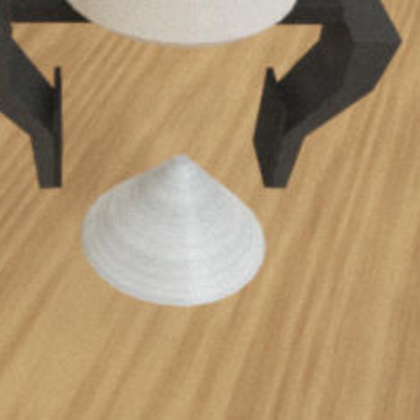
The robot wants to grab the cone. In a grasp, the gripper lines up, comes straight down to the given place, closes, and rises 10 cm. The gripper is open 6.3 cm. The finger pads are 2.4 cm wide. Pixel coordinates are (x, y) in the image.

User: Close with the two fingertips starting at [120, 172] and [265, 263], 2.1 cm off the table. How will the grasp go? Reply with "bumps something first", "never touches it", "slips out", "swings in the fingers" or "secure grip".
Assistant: slips out
